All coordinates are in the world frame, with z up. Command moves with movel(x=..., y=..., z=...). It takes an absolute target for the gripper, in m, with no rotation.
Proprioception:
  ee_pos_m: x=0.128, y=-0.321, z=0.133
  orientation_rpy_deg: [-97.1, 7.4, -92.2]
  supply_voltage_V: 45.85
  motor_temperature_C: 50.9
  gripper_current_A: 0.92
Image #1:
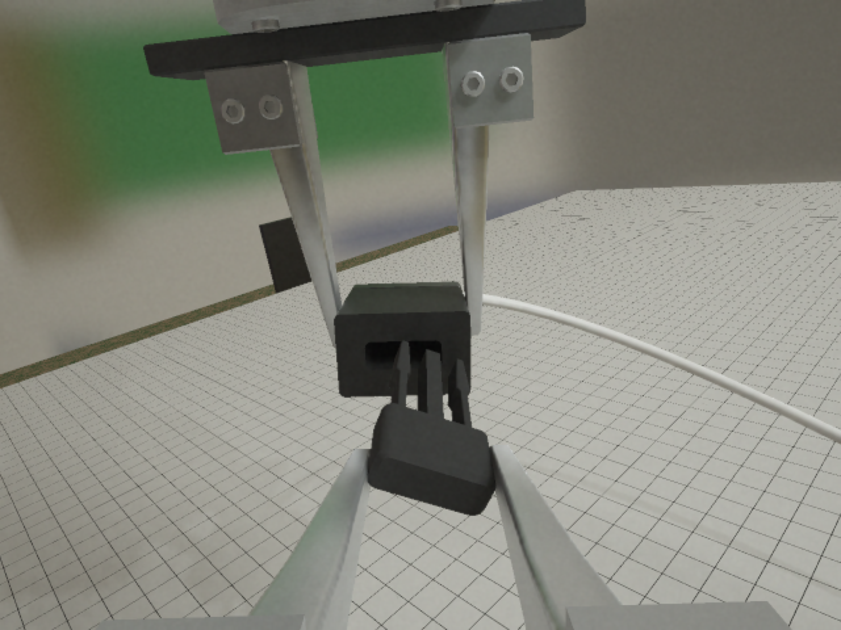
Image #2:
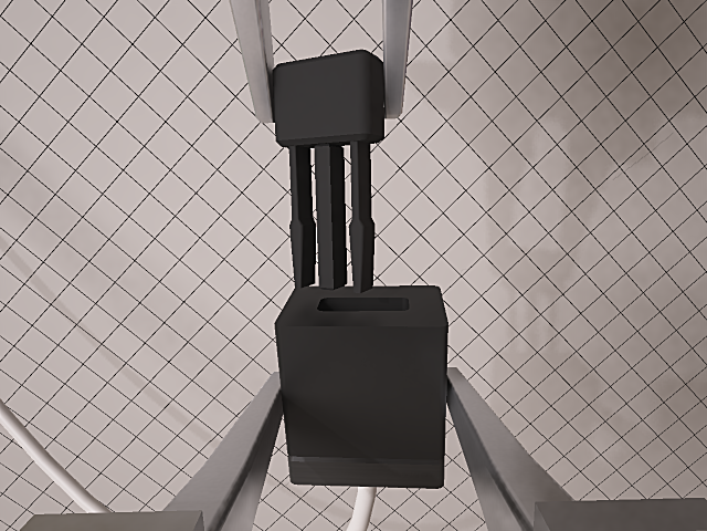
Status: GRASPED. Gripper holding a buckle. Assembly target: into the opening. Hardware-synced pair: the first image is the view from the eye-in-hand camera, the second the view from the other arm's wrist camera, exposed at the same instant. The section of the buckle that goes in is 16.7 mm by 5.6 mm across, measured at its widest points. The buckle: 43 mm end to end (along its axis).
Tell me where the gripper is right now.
x=0.128, y=-0.321, z=0.133
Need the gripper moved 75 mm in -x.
movel(x=0.053, y=-0.321, z=0.133)
